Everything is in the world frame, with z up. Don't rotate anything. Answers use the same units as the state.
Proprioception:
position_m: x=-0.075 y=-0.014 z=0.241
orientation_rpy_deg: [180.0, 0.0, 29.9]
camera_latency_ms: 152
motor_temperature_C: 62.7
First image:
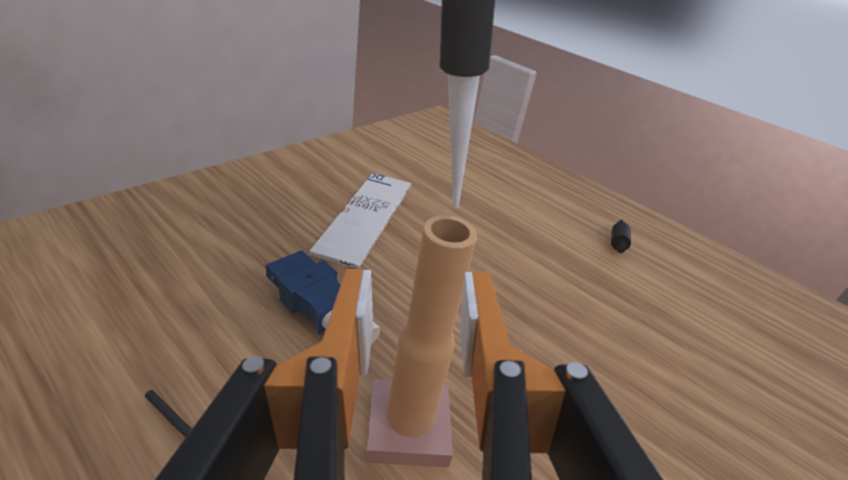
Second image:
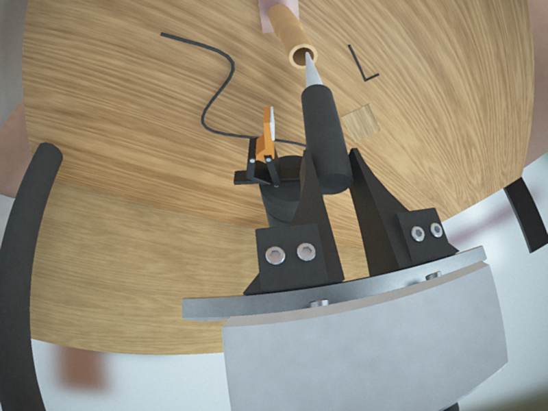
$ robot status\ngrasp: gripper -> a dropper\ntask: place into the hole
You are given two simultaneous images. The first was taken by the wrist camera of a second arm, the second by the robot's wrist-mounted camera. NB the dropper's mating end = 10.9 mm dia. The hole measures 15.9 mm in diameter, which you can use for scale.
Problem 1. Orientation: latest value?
[180.0, 0.0, 29.9]
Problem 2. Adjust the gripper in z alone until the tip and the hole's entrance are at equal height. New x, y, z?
x=-0.075 y=-0.014 z=0.234
